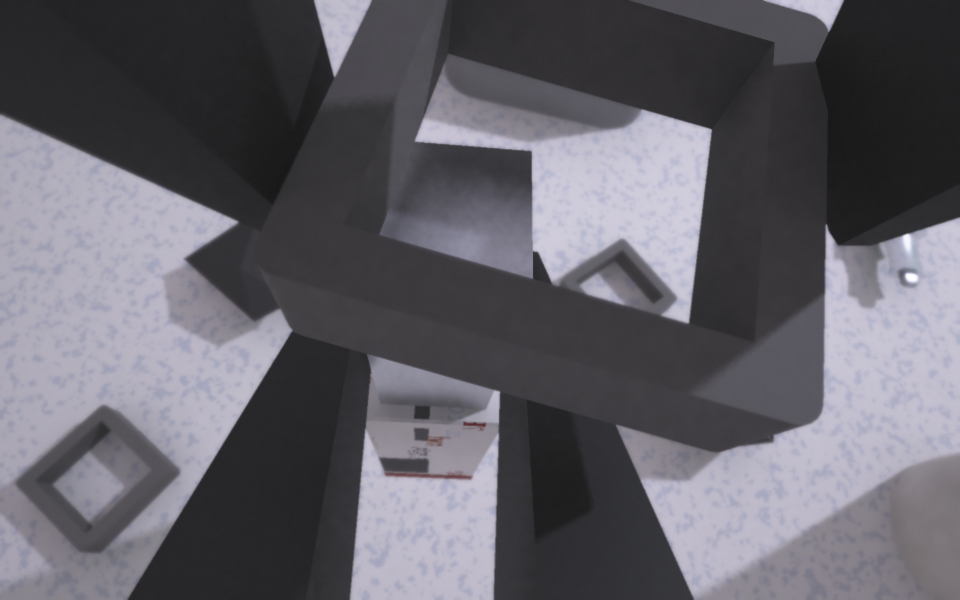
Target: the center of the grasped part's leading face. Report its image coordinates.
[552, 203]
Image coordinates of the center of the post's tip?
[446, 214]
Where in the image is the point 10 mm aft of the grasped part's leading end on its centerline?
[579, 140]
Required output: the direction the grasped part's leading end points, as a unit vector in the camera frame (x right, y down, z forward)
[-0.12, 0.39, 0.91]
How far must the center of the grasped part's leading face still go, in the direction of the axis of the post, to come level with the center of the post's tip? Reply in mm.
8 mm
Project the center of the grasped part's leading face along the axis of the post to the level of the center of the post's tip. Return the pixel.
[539, 240]
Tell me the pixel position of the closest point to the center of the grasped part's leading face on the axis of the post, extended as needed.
[449, 174]
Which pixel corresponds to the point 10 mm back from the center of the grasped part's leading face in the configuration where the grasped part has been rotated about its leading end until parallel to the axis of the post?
[575, 139]
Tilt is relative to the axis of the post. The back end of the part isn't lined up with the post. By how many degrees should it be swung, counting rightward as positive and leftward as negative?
-2°
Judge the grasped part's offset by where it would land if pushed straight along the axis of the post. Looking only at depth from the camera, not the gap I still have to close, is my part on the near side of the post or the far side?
It's on the near side.
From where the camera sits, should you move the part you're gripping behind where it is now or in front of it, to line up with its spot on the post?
Behind
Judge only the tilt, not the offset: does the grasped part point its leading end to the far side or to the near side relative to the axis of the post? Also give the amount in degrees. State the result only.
0°
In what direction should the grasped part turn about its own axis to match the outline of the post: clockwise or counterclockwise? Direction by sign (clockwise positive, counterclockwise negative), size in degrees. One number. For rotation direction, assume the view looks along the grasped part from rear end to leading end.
-13
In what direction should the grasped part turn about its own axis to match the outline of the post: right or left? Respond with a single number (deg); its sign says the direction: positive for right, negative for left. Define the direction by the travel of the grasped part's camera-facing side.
13
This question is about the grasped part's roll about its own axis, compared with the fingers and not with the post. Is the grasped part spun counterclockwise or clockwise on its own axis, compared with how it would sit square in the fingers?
clockwise
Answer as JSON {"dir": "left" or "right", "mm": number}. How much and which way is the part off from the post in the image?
{"dir": "right", "mm": 11}
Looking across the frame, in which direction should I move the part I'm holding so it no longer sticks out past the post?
To the left.
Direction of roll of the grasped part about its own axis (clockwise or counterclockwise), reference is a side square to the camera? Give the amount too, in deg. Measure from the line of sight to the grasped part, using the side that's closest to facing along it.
counterclockwise, 8°
